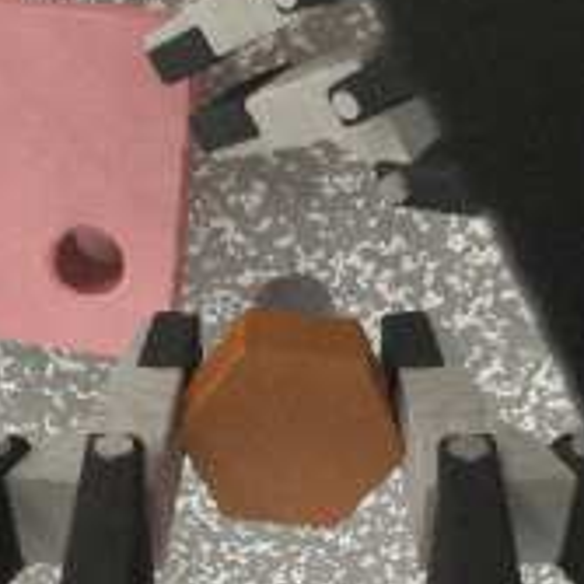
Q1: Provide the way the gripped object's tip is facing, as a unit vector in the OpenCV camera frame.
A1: [0.01, -0.19, 0.98]

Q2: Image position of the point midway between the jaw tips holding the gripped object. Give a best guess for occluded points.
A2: (290, 357)

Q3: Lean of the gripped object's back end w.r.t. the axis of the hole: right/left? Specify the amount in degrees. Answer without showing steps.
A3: left, 1°

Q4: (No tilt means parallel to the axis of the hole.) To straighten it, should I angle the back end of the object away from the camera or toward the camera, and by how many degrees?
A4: Away from the camera, 2 degrees

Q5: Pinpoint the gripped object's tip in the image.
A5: (294, 309)

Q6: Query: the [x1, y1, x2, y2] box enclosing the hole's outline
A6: [52, 230, 123, 298]

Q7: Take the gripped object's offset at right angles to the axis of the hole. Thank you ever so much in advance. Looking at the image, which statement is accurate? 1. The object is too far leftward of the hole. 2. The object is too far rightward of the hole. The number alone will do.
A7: 2

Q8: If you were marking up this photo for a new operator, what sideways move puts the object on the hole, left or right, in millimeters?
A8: Left, 41.7 mm

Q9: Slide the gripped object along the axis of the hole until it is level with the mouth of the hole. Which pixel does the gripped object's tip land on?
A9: (293, 264)

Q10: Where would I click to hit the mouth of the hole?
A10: (87, 265)

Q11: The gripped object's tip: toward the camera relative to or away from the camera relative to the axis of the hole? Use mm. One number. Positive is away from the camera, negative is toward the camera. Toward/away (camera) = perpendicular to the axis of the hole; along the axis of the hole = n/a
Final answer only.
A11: -14.5

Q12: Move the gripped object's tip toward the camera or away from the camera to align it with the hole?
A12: away

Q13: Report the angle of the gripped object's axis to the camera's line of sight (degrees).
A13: 23°

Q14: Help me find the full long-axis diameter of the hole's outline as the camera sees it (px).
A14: 74 px

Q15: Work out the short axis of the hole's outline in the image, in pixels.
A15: 65 px
